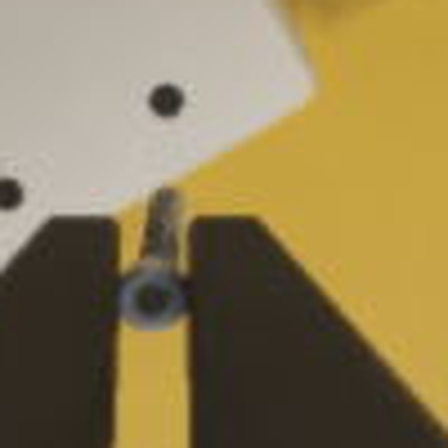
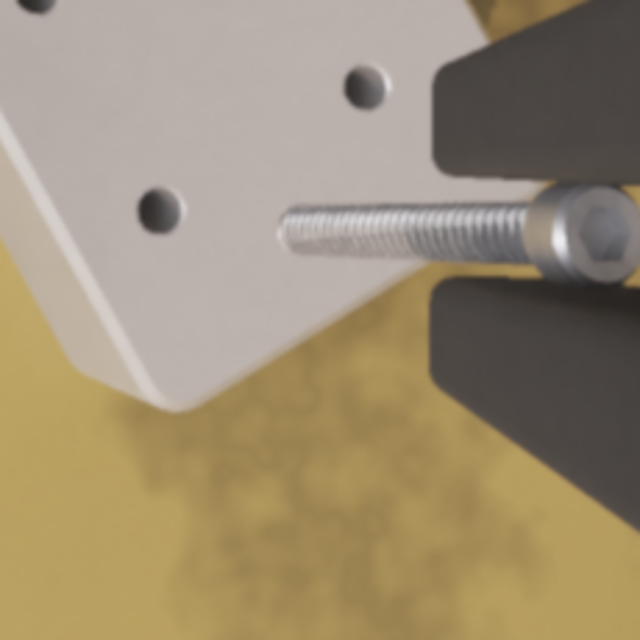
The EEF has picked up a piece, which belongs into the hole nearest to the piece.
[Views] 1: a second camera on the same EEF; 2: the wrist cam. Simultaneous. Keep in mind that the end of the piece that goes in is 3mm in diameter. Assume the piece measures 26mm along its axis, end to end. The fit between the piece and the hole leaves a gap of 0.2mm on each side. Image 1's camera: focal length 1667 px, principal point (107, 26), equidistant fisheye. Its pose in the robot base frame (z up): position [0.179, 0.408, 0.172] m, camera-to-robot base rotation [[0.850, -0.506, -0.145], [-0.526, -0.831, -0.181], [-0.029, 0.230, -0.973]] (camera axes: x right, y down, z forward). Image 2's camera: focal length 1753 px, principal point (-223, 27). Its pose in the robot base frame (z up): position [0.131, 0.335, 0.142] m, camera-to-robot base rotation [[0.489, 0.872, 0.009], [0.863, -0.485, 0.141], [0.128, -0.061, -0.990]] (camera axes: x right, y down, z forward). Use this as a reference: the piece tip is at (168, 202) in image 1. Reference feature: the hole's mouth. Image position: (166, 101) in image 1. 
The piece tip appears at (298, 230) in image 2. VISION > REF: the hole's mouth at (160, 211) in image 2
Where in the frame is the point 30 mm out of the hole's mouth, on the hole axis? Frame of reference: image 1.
(168, 205)
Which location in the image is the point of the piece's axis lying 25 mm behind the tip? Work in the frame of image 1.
(152, 295)
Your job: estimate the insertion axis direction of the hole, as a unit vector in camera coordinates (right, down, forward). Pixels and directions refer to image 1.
[0.03, -0.23, 0.97]
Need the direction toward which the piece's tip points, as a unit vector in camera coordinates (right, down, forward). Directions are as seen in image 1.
[0.08, -0.14, 0.99]
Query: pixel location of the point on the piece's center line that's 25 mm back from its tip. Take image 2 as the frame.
(587, 234)
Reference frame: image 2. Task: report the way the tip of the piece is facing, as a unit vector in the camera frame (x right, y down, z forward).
[-0.22, 0.10, 0.97]
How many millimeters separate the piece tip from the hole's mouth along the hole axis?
26.2 mm
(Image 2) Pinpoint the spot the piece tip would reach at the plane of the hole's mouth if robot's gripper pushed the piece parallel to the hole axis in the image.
(145, 210)
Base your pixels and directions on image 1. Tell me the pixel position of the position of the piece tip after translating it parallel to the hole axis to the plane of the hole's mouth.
(166, 112)
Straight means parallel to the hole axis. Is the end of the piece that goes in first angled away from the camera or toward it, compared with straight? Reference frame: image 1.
away
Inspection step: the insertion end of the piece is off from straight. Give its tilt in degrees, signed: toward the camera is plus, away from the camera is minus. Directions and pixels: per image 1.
-5°
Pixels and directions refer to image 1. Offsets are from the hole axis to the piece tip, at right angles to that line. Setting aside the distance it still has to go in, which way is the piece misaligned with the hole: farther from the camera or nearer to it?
Farther
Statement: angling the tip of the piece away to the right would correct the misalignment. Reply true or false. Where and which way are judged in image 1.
false
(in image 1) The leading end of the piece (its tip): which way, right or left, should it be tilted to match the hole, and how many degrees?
Left, 3°
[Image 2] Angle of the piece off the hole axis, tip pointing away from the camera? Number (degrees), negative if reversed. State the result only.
-5
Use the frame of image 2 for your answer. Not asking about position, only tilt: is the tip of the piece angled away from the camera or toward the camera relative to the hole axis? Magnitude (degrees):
Toward, 5°
